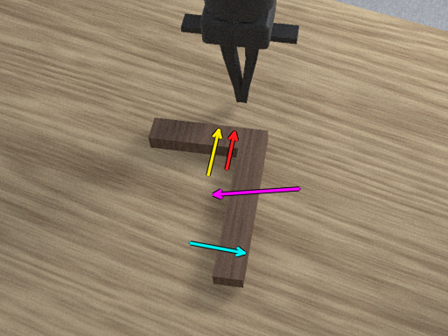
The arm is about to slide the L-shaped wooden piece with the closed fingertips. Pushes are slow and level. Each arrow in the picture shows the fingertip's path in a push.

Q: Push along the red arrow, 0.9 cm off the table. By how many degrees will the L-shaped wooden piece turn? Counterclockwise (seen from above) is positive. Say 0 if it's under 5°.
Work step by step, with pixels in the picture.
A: The push goes from (226, 168) to (234, 132).
In the picture, it goes mostly up.
The center of mass is at (225, 177).
The push's line passes through the center of mass.
Pushing up, through the center of mass, slides it with almost no turn.
Answer: 0
